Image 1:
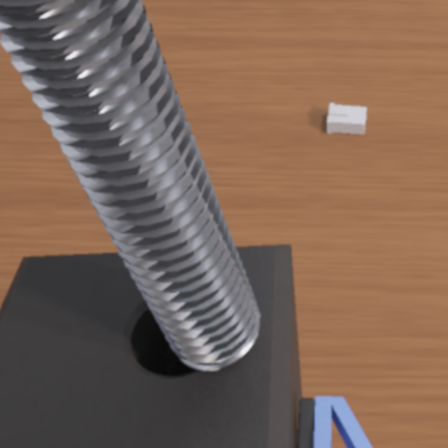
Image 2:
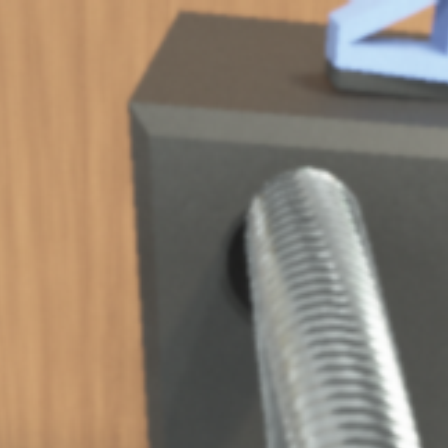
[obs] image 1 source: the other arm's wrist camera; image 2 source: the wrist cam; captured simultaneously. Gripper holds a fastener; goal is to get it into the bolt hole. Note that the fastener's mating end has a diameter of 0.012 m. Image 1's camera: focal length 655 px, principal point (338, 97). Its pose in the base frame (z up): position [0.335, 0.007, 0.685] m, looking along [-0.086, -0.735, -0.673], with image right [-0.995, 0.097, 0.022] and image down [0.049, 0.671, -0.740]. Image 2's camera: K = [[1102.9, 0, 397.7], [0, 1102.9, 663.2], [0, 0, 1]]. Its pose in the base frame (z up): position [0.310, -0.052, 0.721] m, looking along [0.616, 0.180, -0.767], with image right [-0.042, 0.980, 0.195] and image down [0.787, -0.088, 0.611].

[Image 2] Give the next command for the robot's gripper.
Tilt the fastener's tail end 6° left and 7° to the near side, pivoting on its tip. Shift the fastener 1.4 mm left and 5.3 mm to the far side. Then slide it straight in.
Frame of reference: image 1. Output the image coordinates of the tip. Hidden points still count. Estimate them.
(217, 330)
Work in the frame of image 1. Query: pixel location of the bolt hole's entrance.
(179, 327)
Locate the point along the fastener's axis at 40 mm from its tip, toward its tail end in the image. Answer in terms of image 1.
(112, 103)
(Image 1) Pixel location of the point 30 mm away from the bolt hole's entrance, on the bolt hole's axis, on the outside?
(139, 154)
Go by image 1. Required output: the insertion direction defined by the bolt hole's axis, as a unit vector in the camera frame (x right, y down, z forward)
[0.01, 0.83, 0.56]
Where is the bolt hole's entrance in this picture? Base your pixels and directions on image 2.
(288, 270)
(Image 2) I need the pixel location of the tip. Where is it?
(303, 223)
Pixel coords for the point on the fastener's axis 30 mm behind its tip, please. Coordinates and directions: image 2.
(332, 383)
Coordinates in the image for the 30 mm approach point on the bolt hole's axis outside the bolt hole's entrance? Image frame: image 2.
(280, 395)
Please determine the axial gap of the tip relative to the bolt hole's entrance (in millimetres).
1.0 mm
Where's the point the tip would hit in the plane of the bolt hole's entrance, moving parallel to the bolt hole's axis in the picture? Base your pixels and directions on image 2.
(303, 220)
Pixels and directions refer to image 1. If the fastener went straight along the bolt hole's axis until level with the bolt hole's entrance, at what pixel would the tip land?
(218, 334)
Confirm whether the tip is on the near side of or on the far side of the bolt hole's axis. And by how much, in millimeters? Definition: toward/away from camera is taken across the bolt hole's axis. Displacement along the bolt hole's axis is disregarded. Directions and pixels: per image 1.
Near side, 2.9 mm
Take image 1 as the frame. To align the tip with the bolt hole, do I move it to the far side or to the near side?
Far side
